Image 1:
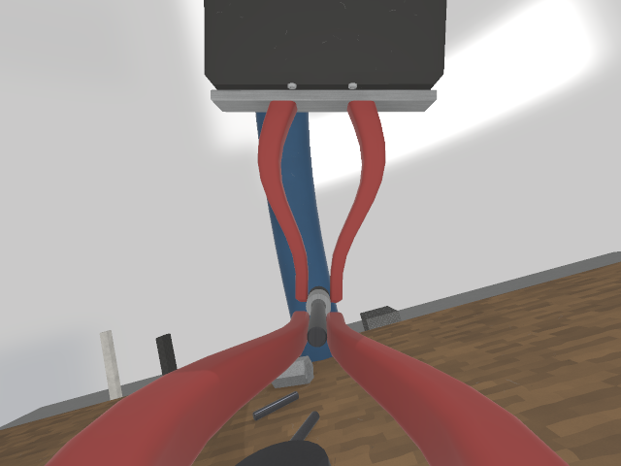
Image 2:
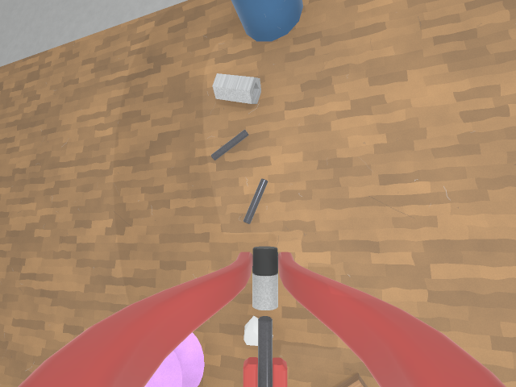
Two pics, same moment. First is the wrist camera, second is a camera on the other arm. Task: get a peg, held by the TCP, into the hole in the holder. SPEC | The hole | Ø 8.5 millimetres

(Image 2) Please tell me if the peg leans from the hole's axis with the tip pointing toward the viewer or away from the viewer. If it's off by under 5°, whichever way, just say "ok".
ok
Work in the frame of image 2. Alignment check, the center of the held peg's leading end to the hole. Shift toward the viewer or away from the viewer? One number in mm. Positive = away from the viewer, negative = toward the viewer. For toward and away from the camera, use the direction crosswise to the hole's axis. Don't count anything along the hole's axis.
0
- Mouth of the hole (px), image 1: (318, 306)
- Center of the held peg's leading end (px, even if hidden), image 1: (318, 309)
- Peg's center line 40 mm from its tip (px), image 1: (317, 331)
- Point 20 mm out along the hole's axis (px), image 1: (318, 315)
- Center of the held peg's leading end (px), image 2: (265, 318)
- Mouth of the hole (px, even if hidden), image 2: (265, 305)
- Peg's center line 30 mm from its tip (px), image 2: (265, 377)
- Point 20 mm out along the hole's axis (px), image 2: (265, 344)
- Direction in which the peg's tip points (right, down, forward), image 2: [0.00, -0.99, 0.10]
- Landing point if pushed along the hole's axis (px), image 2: (265, 305)
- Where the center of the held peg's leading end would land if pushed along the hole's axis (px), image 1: (318, 307)
